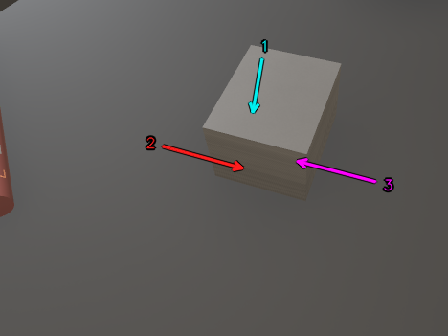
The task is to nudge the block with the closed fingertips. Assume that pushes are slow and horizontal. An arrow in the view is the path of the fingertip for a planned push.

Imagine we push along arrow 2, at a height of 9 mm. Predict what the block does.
It slides, and turns counterclockwise by about 30° (seen from above).
